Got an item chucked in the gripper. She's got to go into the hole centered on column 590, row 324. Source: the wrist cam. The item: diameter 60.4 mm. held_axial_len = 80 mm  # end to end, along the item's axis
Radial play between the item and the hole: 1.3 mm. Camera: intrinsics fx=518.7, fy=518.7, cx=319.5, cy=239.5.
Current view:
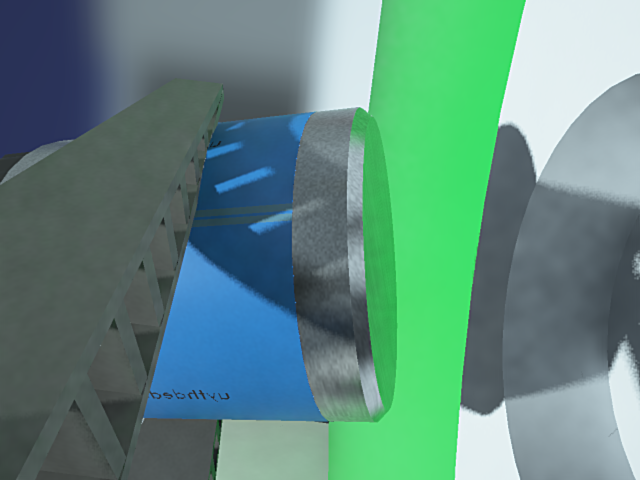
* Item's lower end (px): (383, 261)
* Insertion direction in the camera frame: [0.99, 0.12, -0.01]
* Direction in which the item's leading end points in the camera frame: [0.97, -0.06, -0.22]
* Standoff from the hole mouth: 23 mm
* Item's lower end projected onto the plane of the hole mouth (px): (500, 276)
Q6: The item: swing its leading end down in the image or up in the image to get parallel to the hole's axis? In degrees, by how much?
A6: Down, 9°
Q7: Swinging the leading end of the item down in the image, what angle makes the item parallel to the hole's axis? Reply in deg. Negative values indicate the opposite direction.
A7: 9
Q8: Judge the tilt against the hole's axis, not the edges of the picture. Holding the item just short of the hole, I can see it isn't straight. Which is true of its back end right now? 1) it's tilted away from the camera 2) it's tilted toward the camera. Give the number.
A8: 1
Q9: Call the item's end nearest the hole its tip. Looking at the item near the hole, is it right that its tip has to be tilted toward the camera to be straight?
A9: No
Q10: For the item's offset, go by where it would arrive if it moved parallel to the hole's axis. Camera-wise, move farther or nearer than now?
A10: Nearer
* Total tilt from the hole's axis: 16°
